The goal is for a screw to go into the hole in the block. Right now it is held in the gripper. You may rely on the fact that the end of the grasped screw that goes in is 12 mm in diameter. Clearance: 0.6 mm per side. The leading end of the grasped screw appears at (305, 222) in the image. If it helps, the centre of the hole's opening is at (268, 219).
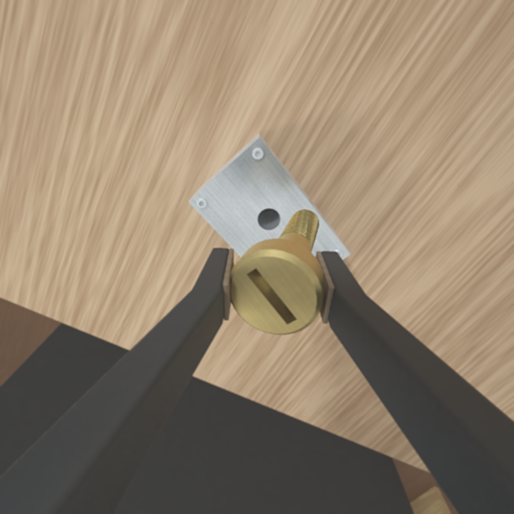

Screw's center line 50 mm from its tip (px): (281, 275)
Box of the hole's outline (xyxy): [257, 208, 280, 230]
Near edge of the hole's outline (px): (266, 208)
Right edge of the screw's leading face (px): (318, 220)
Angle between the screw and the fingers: 16°
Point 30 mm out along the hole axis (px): (270, 238)
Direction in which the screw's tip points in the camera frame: [0.28, -0.38, 0.88]
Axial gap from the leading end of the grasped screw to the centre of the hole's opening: 44.6 mm
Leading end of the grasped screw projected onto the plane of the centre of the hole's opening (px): (293, 196)
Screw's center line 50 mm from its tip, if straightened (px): (331, 283)
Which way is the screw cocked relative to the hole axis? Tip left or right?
Right
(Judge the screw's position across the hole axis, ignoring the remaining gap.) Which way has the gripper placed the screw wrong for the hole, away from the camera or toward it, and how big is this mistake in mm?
Toward the camera, 9.1 mm.
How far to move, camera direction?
9.1 mm away from the camera.
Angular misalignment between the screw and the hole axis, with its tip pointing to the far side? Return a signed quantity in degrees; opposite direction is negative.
6
